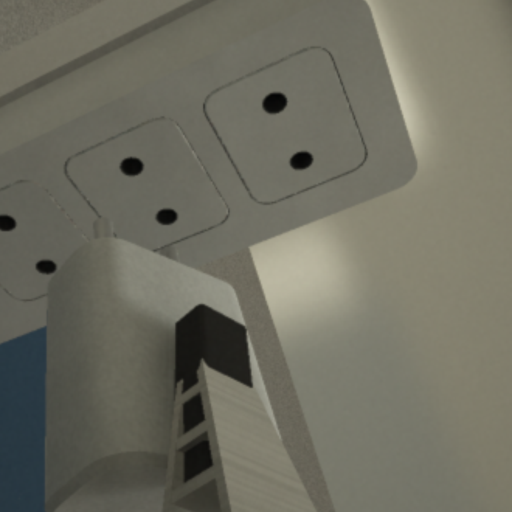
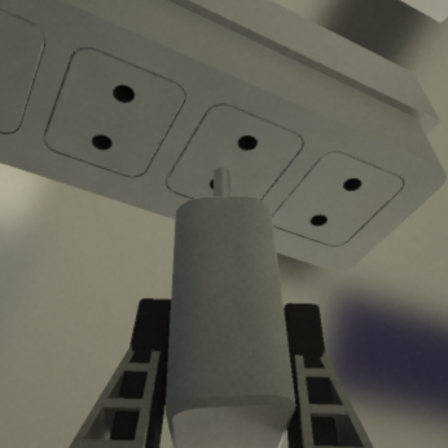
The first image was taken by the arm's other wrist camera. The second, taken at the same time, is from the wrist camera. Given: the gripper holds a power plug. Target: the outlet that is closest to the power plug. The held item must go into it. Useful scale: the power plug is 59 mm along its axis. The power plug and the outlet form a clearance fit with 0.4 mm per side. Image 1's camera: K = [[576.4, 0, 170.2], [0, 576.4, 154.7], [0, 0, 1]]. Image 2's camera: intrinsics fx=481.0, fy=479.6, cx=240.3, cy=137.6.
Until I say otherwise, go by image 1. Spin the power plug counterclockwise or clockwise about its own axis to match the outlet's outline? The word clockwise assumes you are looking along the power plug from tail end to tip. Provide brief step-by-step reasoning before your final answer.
Across its tip, its midline runs from (94, 219) to (174, 253)
Matched to the outlet, that would run from (111, 206) to (158, 264)
So it's rolled about 26° counterclockwise
Final answer: Clockwise
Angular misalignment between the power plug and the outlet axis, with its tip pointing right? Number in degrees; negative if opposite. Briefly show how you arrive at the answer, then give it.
Tip at (136, 237)
30 mm back along its center line: (153, 347)
If it were straight, that would be at (138, 346)
The difference has a component of 15.3 px right
At about 5.17 px/mm, that's 15.3 / 5.17 = 3.0 mm
Its tail end leans asin(3.0 / 30) = 6° that way, so its tip points left
Final answer: -6
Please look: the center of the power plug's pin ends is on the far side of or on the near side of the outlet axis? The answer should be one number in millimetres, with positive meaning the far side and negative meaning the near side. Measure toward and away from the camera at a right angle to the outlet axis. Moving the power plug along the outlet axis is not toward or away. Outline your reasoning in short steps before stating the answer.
Image 1: tip at (136, 237), outlet at (149, 192)
Image 2: tip at (221, 194), outlet at (232, 164)
Let g be the gap along the axis, d the offset away from image 1's camera, and s the offset to the right in image 1
s ≈ -3.6 mm
In image 1 it looks 10.3 mm out along the axis: 0.64 g + 0.77 d + 0.01 s = 10.3
In image 2 it looks -3.1 mm across the axis (right is positive): -0.81 d + 0.58 s = -3.1
Solving: g = 14.6 mm, d = 1.2 mm
Final answer: 1.2
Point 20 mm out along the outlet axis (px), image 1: (152, 249)
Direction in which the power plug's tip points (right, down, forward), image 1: [-0.16, -0.60, 0.78]
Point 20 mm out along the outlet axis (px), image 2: (232, 214)
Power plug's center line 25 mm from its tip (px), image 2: (224, 275)
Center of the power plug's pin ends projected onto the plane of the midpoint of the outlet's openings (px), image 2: (222, 159)
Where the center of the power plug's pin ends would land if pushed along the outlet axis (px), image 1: (135, 196)
